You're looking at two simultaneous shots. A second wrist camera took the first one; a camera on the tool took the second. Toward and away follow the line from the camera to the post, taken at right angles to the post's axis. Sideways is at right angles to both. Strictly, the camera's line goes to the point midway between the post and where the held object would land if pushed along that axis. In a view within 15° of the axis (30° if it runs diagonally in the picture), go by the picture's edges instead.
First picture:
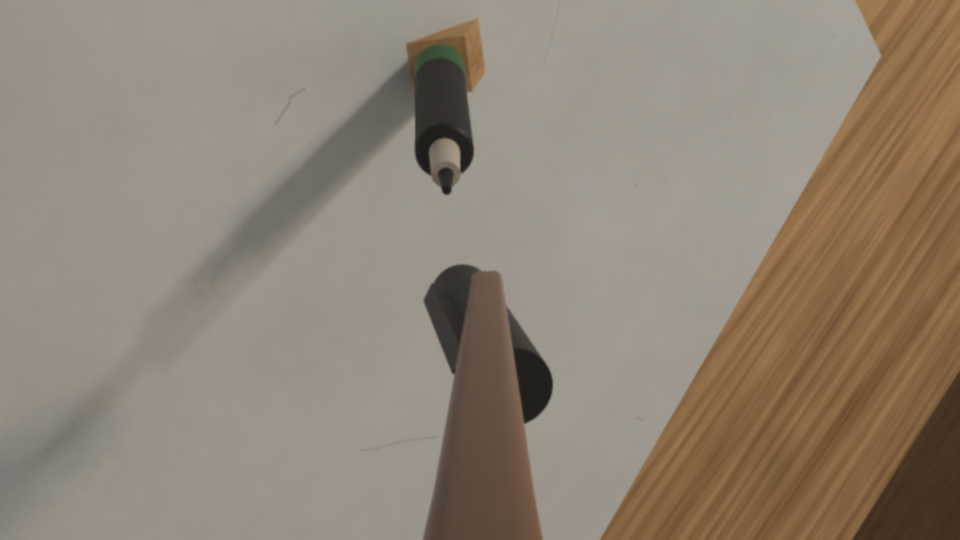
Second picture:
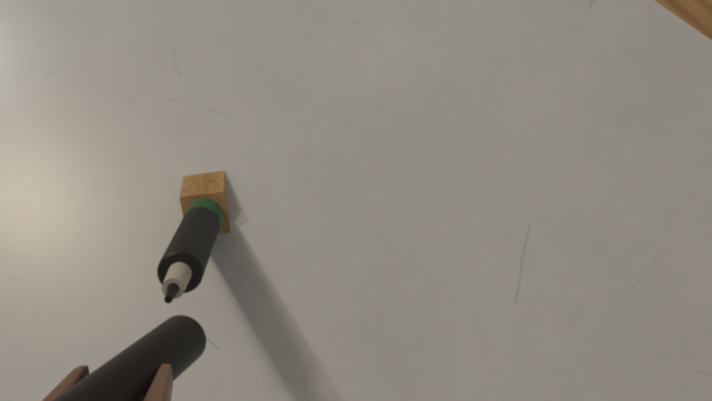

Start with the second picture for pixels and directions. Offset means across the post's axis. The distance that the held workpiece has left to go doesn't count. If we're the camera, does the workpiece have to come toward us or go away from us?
away from us

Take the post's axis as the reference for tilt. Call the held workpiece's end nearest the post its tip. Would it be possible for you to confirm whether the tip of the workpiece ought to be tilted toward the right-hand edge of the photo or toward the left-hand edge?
It ought to be tilted toward the left-hand edge.

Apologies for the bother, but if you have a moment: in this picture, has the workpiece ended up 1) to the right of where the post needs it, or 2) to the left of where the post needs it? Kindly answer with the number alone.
1
